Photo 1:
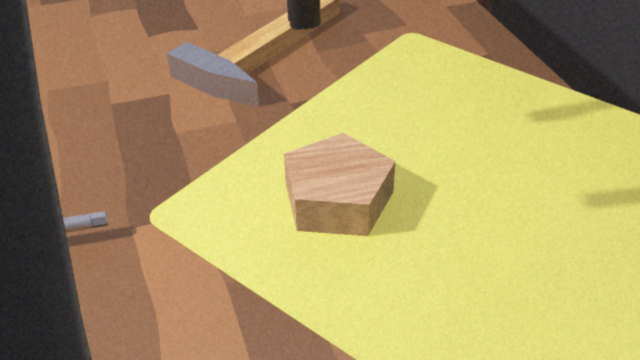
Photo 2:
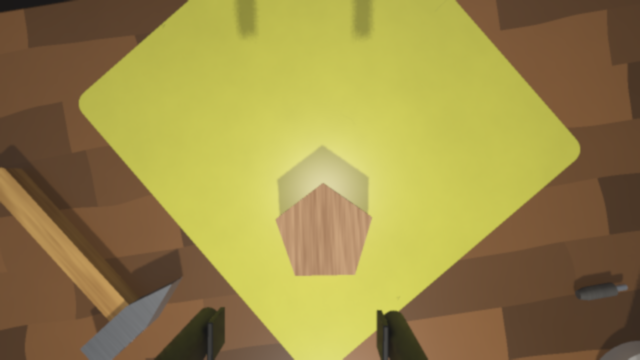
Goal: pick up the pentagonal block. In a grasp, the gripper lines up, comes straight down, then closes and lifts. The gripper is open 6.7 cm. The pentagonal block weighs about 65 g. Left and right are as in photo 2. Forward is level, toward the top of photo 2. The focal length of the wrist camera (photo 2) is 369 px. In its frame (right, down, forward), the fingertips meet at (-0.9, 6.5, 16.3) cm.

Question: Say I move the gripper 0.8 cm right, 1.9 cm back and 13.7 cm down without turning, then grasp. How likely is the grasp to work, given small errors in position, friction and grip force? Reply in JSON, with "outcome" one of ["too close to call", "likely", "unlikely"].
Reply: {"outcome": "unlikely"}

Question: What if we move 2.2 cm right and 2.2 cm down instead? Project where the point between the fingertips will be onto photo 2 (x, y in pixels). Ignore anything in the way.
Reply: (347, 309)

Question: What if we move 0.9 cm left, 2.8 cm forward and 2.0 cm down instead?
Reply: (284, 253)
